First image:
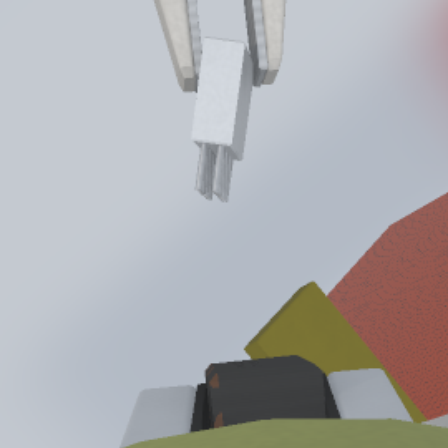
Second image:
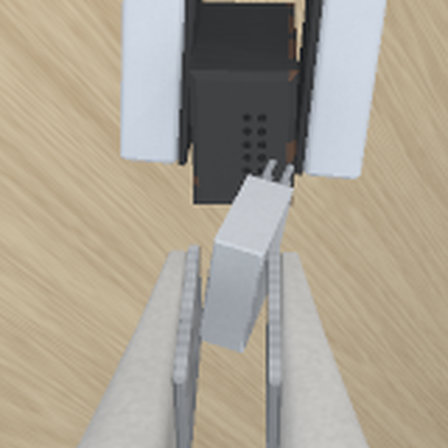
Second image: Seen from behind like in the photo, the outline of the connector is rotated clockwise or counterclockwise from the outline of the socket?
clockwise

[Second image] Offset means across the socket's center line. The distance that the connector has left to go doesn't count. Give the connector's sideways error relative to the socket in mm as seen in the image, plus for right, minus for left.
+3.1 mm

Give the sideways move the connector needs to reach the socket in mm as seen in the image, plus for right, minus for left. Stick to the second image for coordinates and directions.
-3.1 mm

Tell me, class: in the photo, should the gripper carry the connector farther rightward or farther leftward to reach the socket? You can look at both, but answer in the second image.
It should carry it farther leftward.

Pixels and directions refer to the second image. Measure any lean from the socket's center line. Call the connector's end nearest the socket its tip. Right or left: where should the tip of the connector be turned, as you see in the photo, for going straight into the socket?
left

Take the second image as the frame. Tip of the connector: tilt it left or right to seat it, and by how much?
Left by 14°

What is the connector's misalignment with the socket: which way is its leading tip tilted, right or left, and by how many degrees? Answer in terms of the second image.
Right, 14 degrees

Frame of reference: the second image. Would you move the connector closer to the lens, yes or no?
No

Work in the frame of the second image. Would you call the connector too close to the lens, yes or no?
Yes

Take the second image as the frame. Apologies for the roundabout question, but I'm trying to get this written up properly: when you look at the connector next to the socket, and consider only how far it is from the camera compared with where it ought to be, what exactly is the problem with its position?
It's too close to the camera

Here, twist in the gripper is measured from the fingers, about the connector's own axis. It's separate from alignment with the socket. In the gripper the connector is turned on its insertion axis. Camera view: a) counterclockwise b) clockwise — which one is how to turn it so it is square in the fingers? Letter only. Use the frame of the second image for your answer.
a

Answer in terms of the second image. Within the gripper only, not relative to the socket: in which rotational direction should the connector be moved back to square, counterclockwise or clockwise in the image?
Counterclockwise
